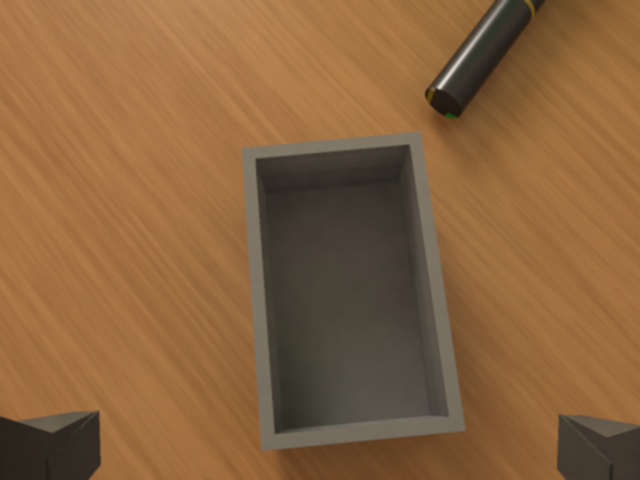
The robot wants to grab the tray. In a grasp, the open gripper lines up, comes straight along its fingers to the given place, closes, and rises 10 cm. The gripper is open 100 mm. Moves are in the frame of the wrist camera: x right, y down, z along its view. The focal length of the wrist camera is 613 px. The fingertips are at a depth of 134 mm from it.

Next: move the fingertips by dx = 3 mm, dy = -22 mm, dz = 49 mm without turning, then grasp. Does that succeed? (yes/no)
yes

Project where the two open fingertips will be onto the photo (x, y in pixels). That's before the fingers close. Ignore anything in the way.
(168, 312) and (504, 313)

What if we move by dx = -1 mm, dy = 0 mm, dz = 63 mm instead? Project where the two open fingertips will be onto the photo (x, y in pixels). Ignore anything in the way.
(168, 375) and (479, 377)

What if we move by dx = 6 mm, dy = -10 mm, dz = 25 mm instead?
(156, 369) and (543, 371)

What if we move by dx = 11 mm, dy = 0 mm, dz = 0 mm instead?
(150, 437) and (608, 441)
